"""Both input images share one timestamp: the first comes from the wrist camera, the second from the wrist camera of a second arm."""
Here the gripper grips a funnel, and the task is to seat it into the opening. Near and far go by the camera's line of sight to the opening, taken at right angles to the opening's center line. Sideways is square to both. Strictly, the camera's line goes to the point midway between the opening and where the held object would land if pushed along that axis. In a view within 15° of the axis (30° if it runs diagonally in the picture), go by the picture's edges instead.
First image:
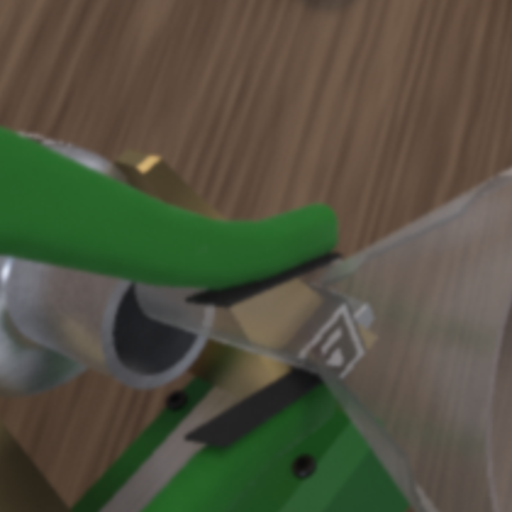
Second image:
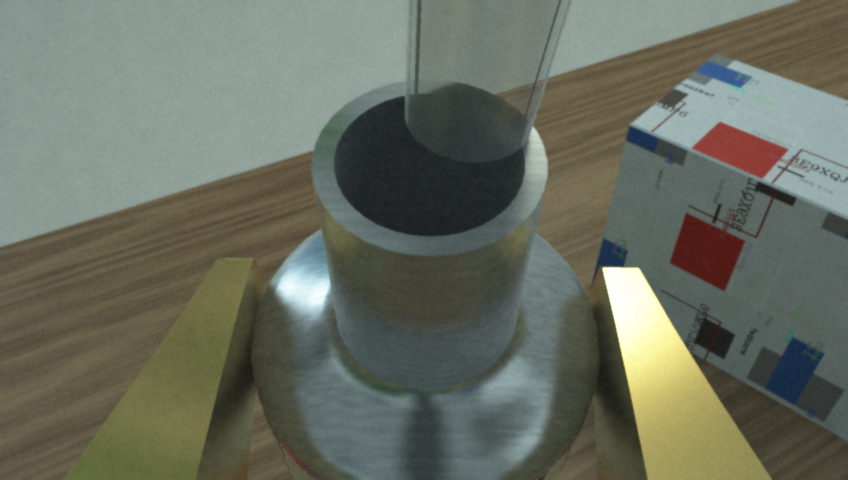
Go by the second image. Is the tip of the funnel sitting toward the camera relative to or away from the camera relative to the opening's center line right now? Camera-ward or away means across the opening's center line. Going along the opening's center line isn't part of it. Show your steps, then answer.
The second image: leading end at (468,117), opening at (429,159)
The first image: leading end at (167,280), opening at (161,318)
Let g be the gap along the axis, d the offset away from the second image's camera, and s the offset to the right in the second image
s ≈ 3.4 mm
In the second image it looks 4.0 mm out along the axis: 0.67 g + 0.74 d - 0.03 s = 4.0
In the first image it looks -1.5 mm out along the axis: 0.67 g - 0.63 d + 0.38 s = -1.5
Solving: g = 0.6 mm, d = 5.0 mm
Answer: away
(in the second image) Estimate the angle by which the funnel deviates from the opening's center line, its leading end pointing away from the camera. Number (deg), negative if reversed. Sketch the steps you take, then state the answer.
If it were straight, the funnel would be seen about 46° from end-on
It's seen about 49° from end-on
Its back end leans 49 - 46 = 3° away from the camera, so its leading end points toward the camera
Answer: -3
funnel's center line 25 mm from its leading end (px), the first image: (287,306)
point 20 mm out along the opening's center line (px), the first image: (251,355)
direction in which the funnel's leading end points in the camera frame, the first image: [-0.78, -0.03, 0.62]
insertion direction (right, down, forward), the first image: [-0.76, -0.11, 0.64]
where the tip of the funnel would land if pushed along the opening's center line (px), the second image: (468,121)
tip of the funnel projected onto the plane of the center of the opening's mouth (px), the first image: (164,279)
